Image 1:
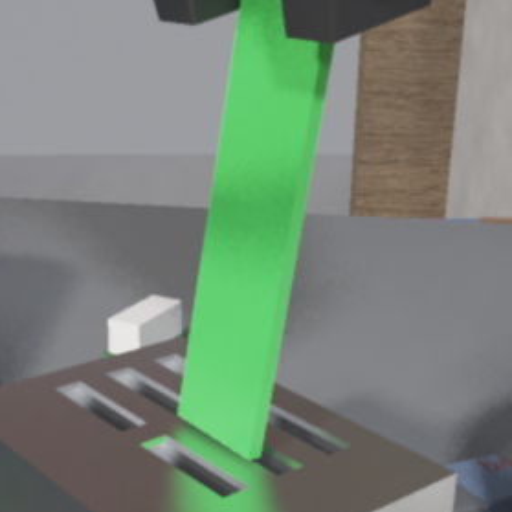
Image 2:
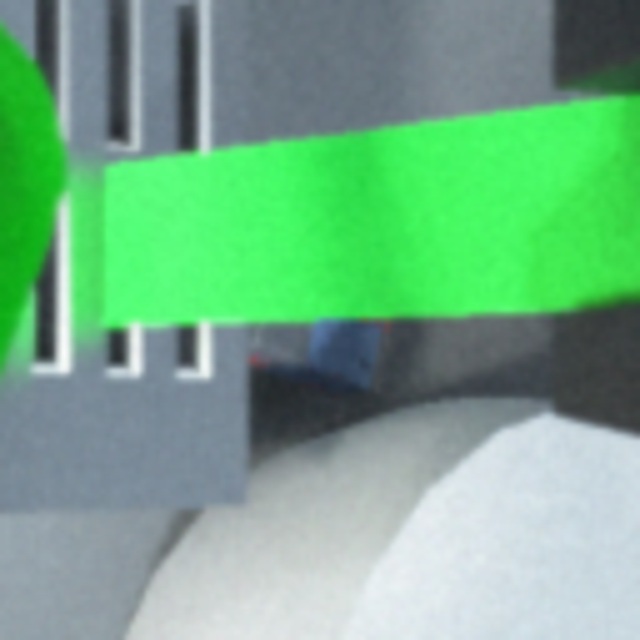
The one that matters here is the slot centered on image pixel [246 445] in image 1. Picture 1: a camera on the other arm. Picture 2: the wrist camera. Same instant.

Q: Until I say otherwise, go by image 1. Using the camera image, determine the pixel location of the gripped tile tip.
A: [217, 436]
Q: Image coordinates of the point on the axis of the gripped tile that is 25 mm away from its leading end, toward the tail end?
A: [244, 270]
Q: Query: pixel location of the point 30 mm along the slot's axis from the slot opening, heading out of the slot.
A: [251, 243]
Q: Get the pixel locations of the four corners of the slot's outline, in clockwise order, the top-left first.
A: [199, 426], [217, 420], [296, 465], [278, 472]
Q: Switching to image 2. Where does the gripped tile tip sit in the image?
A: [110, 246]
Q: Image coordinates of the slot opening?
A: [124, 285]
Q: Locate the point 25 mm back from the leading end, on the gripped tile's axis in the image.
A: [298, 231]
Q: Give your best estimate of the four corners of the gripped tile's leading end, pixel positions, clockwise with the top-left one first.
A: [105, 167], [119, 169], [116, 325], [102, 324]
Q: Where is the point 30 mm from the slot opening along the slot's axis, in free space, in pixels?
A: [321, 258]
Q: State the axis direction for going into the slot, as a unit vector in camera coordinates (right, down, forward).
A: [-0.59, 0.00, 0.81]
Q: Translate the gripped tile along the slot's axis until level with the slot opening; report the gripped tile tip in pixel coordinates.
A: [107, 247]
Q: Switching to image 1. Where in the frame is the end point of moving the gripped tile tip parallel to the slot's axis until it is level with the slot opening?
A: [217, 439]
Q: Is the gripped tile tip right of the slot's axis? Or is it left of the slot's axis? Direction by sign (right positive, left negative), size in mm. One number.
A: -4.2
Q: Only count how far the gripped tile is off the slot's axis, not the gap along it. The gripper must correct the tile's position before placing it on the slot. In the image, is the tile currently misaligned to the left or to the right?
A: To the left
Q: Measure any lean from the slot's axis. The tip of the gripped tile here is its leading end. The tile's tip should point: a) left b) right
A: b
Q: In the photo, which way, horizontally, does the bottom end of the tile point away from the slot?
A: Left
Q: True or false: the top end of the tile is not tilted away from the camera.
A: False
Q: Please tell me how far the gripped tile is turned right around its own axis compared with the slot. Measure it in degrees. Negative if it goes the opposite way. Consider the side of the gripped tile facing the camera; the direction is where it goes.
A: 0
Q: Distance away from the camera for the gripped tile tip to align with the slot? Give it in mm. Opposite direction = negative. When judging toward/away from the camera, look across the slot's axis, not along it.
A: -1.6
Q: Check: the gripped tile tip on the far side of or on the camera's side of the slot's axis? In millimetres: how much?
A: 1.6 mm to the far side
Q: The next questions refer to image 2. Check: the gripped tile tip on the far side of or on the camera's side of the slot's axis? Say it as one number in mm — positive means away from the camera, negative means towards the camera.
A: -1.4
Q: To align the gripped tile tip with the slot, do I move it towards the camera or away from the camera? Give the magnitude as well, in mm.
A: 1.4 mm away
